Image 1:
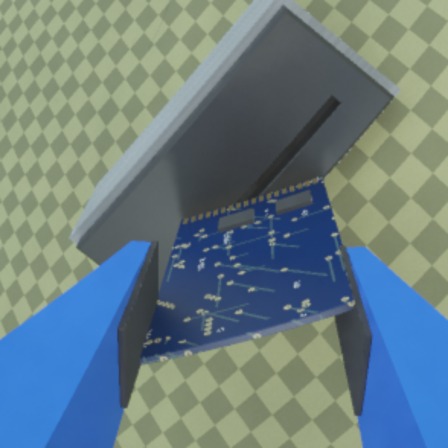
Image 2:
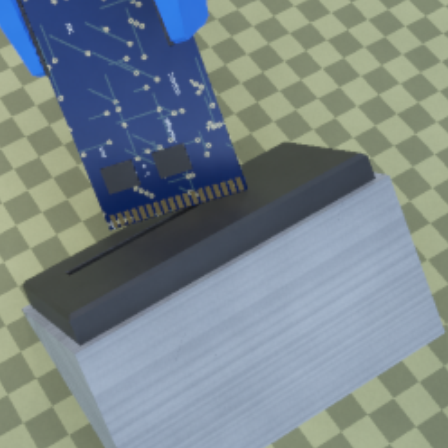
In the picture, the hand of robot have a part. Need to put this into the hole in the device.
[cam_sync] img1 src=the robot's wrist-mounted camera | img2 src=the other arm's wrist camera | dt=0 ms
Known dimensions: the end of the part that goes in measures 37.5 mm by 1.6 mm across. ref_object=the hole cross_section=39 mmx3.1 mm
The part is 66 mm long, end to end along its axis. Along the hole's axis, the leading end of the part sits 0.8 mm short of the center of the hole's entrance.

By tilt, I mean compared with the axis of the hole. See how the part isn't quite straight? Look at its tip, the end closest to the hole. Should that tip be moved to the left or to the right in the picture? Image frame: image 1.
Left
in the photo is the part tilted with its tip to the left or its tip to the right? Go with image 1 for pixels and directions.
right
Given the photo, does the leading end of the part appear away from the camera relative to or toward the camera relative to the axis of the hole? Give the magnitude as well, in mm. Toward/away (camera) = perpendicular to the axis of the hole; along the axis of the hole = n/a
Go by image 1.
Away, 9.7 mm
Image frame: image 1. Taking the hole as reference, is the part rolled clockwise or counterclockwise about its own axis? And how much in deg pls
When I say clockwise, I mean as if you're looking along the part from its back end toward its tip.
Clockwise, 31 degrees
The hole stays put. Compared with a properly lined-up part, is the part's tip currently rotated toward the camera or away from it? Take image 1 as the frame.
The tip is rotated 2° away from the camera.
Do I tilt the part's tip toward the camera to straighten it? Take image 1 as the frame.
Yes.
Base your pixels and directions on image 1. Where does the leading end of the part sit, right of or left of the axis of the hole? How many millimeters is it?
Left, 10.2 mm
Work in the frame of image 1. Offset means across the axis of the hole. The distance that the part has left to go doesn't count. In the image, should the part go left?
No
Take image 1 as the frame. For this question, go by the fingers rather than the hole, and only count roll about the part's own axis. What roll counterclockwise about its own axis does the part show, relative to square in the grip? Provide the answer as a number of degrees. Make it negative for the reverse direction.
20
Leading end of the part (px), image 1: [252, 201]
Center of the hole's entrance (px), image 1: [285, 158]
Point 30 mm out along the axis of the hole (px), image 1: [297, 202]
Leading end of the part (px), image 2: [177, 209]
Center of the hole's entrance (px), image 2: [134, 237]
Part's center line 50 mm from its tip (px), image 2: [110, 30]
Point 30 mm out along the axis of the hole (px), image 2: [89, 130]
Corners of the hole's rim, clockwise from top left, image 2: [66, 272], [195, 202], [200, 204], [70, 274]
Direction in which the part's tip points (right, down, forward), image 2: [0.36, 0.90, 0.26]
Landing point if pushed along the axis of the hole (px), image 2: [178, 212]
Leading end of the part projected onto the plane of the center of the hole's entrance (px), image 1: [251, 200]
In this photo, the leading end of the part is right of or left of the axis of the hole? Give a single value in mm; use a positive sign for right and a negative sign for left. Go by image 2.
13.0
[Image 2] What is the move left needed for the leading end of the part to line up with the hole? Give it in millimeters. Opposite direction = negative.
13.0
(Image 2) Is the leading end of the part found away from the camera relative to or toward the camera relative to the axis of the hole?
Away
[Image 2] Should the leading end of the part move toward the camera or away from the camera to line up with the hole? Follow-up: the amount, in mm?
Toward, 5.4 mm
